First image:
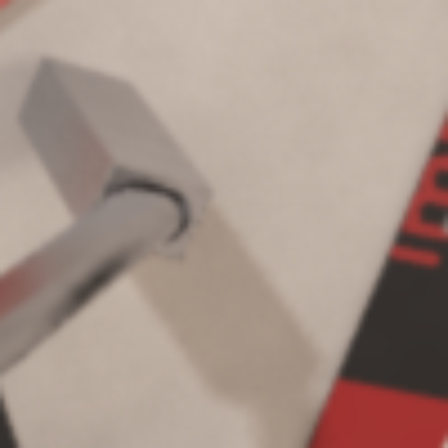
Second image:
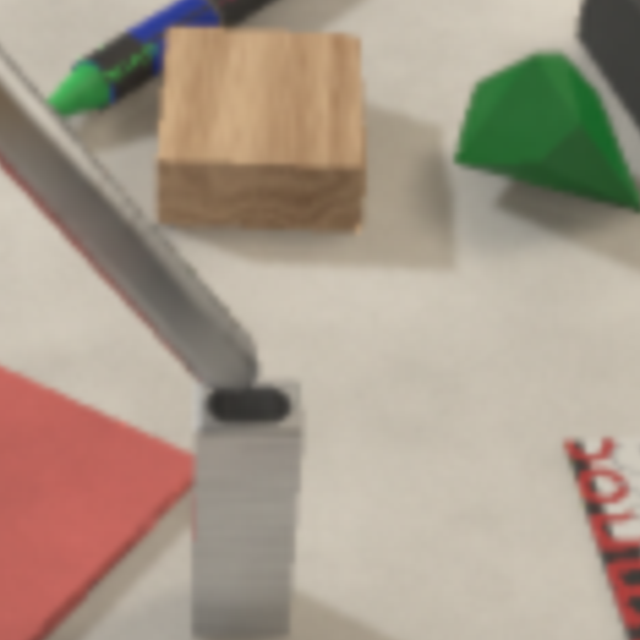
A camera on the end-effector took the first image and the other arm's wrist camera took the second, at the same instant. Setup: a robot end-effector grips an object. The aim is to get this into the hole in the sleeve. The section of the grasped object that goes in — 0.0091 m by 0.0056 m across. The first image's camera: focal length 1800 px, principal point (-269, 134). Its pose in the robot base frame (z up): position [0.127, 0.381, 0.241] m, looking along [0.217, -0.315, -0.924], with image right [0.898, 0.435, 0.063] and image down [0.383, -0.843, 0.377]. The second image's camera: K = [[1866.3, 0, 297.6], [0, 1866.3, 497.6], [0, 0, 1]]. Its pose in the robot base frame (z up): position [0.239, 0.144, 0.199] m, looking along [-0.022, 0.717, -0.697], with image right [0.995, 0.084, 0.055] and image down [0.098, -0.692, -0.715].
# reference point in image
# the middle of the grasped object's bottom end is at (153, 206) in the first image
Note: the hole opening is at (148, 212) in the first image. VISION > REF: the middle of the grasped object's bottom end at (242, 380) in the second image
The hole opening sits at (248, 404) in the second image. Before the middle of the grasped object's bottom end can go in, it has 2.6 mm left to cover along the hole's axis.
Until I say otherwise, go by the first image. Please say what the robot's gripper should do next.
Tilt the object's tail end 33.5 degrees to the right and 7.9 degrees toward the bottom of the picture, pivoting on its leading end. Roll it 16.6 degrees clockwise, as seen from its tail end. Shift the object 0.20 cm toward the bottom of the picture. Then push it straight in.
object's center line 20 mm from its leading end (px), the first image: (101, 246)
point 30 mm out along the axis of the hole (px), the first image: (223, 326)
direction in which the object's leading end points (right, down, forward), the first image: [0.50, -0.20, 0.84]
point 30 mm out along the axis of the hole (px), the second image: (258, 214)
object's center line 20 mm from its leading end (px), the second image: (155, 281)
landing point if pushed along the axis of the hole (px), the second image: (242, 395)
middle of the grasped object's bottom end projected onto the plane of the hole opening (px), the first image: (148, 197)

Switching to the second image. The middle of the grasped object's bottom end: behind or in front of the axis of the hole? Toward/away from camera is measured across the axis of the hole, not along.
behind
